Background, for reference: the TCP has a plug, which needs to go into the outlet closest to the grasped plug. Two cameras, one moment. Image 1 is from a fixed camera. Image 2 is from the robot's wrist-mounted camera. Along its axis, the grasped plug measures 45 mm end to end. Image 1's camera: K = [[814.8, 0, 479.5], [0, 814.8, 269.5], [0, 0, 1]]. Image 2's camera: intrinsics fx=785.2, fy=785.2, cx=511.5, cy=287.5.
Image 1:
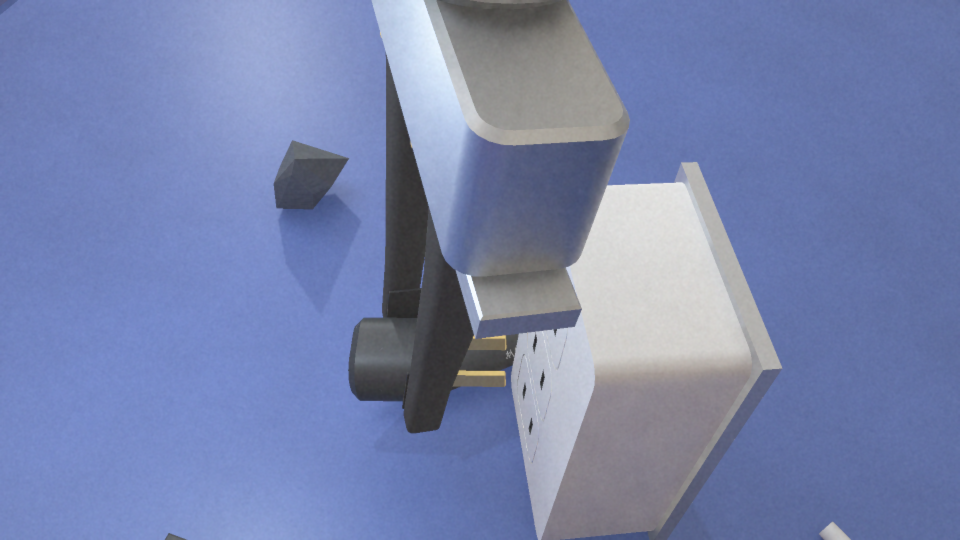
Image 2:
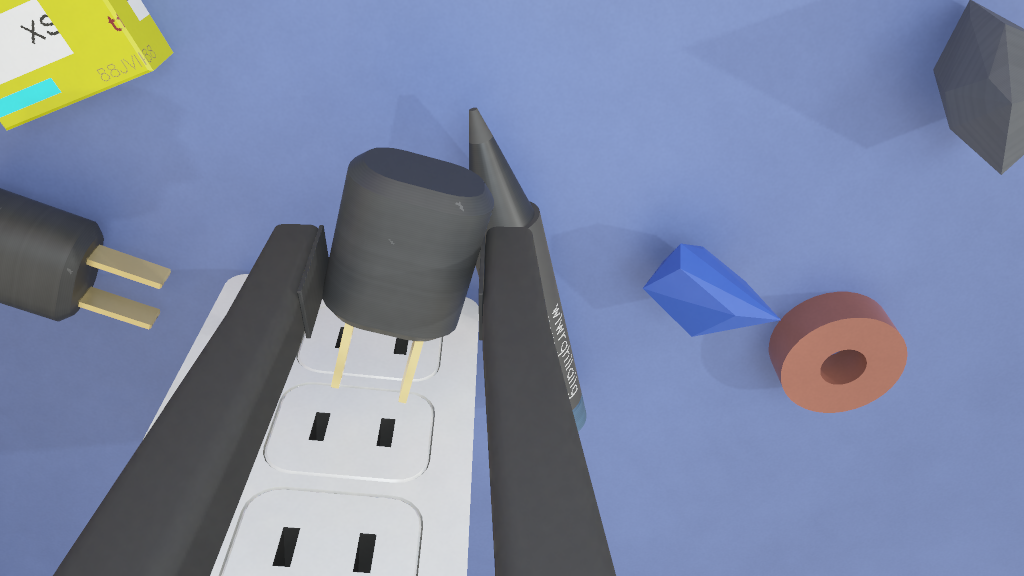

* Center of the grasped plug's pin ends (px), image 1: (505, 360)
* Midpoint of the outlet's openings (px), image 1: (538, 361)
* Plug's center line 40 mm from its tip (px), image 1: (370, 358)
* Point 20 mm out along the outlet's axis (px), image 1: (470, 366)
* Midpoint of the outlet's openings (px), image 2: (353, 429)
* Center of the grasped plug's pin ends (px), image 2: (370, 386)
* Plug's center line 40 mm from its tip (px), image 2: (419, 197)
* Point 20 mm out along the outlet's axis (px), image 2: (355, 348)
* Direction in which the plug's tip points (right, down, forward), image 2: [-0.28, 0.85, 0.45]
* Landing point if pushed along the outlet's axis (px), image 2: (368, 421)
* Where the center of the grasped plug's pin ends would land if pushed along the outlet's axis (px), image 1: (535, 358)

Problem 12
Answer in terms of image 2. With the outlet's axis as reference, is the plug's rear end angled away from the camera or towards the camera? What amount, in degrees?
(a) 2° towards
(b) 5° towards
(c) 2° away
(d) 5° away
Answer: d

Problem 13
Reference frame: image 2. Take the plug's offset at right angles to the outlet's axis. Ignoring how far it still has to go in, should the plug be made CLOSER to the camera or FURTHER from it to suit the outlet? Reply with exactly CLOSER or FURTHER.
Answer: CLOSER

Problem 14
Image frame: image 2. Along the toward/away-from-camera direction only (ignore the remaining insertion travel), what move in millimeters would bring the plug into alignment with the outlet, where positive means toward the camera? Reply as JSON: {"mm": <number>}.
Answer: {"mm": 2.2}

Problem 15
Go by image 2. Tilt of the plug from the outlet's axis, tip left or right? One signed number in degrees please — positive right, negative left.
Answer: -10

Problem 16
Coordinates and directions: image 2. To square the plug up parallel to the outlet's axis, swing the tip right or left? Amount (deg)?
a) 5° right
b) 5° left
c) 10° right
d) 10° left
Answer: c

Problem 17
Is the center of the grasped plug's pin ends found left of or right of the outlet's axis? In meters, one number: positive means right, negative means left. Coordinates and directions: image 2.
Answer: 0.0030

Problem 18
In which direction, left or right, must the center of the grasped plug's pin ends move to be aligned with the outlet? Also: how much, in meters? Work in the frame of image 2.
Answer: Left, 0.0030 m

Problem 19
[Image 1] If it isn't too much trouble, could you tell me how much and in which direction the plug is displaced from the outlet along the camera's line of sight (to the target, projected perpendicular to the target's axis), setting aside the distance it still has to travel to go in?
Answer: 3.6 mm away from the camera

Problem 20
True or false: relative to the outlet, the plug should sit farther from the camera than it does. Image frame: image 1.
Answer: False
